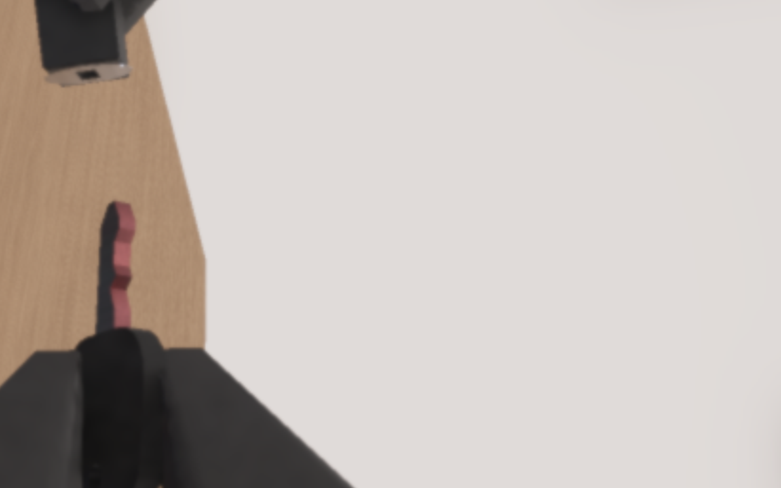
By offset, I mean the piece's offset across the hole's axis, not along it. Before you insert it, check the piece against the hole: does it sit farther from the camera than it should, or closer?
Farther
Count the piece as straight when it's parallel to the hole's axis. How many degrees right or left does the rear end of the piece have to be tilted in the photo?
9° right.
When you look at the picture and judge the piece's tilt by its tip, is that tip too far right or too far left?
The tip is too far right.
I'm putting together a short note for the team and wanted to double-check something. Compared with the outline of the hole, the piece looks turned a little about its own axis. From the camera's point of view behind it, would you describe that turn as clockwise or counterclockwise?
Clockwise
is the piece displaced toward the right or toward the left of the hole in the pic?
toward the right
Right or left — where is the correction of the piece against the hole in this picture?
Left
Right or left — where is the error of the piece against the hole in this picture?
Right
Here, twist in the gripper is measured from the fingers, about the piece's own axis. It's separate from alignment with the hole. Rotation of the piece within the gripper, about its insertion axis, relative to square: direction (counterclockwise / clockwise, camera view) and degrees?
clockwise, 28°
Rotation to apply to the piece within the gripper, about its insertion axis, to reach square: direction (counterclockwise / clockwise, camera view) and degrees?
counterclockwise, 28°
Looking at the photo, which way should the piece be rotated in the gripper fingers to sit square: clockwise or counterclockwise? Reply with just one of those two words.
counterclockwise
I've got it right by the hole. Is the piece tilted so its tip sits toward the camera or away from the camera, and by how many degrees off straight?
Tip away from the camera, 15°
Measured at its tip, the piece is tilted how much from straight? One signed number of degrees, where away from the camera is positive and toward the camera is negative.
+15°
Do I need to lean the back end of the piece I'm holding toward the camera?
No.
